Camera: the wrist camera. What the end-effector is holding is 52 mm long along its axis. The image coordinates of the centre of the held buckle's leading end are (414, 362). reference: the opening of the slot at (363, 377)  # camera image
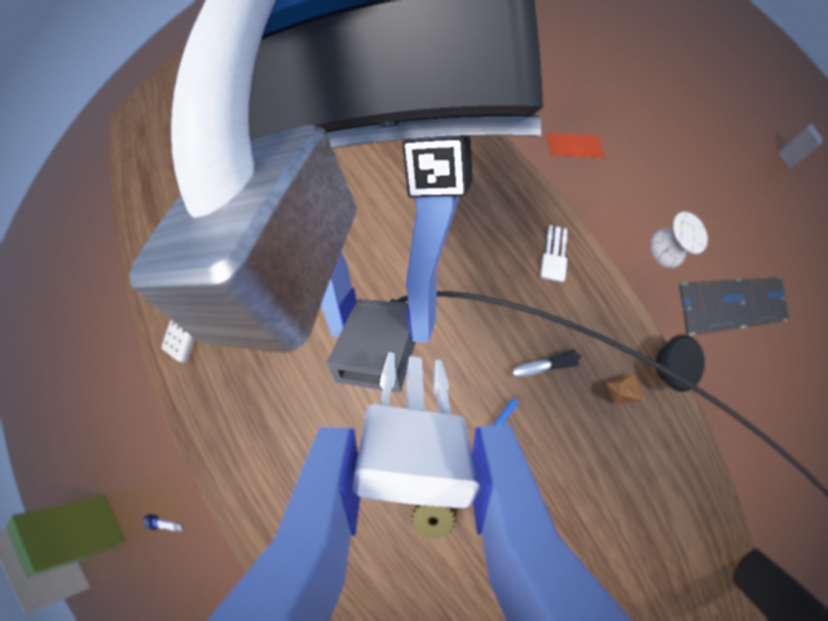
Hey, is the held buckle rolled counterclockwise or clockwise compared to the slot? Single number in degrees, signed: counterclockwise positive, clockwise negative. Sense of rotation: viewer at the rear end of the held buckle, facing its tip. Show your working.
Across its tip, its midline runs from (387, 358) to (440, 366)
Matched to the slot, that would run from (387, 363) to (441, 361)
So it's rolled about 12° clockwise
So: -12
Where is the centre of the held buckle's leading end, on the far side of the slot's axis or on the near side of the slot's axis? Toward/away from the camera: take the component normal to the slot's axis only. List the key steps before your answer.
Tip at (414, 362), slot at (363, 377)
Gap along the axis ≈ 2.9 mm
Pushed straight in, it lands at (416, 355)
Its miss has a component of 38.5 px to the near side
Scale that way ≈ 1.72 px/mm
Offset = 38.5 / 1.72 = 22.4 mm
So: Near side
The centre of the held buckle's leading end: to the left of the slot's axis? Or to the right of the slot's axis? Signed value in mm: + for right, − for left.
+14.0
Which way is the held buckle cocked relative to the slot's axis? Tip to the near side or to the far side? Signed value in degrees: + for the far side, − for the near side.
+28
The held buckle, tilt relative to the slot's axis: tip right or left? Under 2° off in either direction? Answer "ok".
Left
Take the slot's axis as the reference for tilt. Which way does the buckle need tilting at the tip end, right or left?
Right
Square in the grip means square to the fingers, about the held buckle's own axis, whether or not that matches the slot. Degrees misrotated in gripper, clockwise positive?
+10°
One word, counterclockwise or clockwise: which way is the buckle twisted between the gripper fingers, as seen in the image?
clockwise
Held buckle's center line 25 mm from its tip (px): (414, 408)
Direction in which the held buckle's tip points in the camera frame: [0.00, -0.34, 0.94]
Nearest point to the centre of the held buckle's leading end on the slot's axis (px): (360, 384)
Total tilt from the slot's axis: 29°
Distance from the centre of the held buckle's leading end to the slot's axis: 26.5 mm
